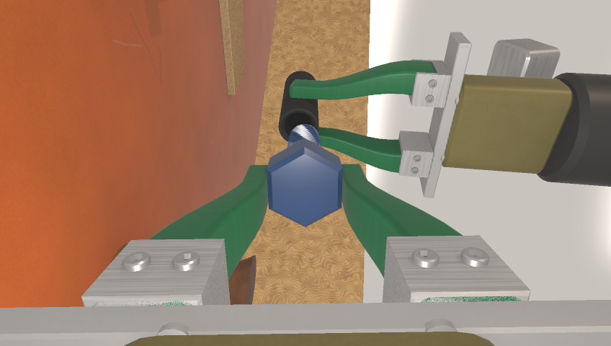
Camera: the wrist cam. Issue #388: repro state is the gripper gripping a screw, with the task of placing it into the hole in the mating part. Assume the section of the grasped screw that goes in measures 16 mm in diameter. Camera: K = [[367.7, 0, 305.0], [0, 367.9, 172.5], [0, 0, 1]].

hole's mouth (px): (298, 127)
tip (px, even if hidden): (304, 138)
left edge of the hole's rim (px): (283, 127)
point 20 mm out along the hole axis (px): (297, 145)
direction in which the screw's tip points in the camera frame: [-0.01, -0.33, 0.94]
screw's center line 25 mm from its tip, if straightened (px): (303, 164)
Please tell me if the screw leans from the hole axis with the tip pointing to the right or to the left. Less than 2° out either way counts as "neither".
neither
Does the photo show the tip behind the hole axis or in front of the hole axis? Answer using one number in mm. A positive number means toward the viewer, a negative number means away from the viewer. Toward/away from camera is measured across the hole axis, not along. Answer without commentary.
0
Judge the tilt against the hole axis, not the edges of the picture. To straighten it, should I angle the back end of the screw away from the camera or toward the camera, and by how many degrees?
Away from the camera, 15 degrees
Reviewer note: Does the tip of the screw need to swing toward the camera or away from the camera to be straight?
The tip needs to swing 15° toward the camera.
